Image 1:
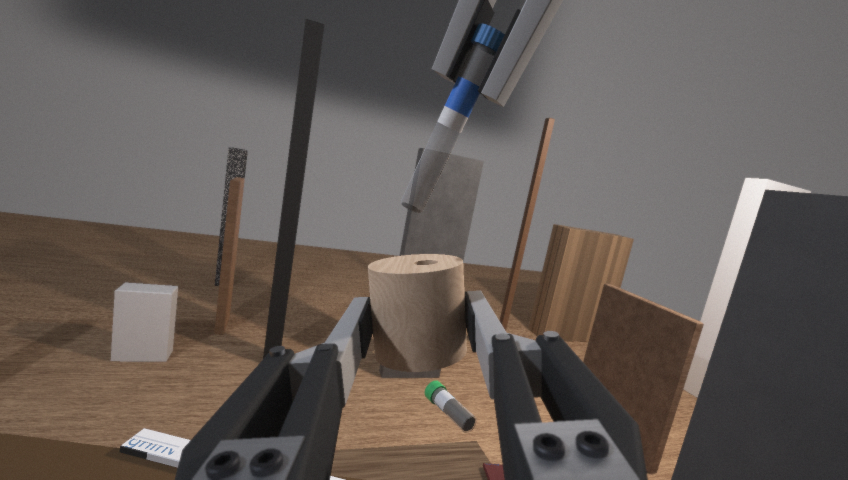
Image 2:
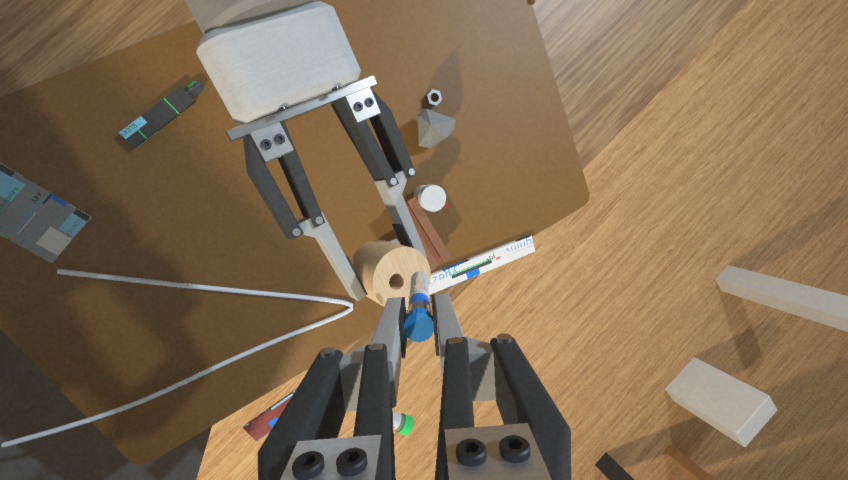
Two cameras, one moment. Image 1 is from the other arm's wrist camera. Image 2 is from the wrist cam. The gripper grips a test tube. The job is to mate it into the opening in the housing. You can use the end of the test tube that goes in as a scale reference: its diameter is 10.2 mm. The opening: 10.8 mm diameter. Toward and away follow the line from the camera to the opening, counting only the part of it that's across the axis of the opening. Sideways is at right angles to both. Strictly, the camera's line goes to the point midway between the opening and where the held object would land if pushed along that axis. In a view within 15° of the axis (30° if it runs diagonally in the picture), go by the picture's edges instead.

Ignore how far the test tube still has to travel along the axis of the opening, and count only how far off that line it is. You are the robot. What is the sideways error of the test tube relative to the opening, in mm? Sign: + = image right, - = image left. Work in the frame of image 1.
-5.0 mm
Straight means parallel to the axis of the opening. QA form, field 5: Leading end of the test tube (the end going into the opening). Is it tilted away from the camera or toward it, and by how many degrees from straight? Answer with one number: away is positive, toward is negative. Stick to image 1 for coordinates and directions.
12°
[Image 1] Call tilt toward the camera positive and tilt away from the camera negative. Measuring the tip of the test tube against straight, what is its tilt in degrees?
-12°
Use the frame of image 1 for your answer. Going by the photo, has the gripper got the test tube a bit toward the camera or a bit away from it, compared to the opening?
A bit toward the camera, 4.4 mm.
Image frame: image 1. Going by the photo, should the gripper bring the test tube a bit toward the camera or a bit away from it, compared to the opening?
A bit away from the camera, 4.4 mm.
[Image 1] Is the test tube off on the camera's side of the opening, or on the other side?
the camera's side
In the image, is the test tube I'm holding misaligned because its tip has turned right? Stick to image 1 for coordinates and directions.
No
